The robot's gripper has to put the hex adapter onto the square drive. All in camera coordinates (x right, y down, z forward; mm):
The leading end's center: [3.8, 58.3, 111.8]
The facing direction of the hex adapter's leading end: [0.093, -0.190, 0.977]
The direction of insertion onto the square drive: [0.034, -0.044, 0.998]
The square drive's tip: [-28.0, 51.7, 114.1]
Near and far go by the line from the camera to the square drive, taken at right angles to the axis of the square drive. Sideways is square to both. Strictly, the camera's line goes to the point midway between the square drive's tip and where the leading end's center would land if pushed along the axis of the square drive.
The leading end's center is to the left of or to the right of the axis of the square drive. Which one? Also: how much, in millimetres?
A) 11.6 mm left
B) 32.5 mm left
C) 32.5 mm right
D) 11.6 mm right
C

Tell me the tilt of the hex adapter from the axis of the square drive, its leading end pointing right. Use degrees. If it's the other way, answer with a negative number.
1.2

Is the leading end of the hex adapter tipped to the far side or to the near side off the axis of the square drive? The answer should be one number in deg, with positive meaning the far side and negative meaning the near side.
-9.1
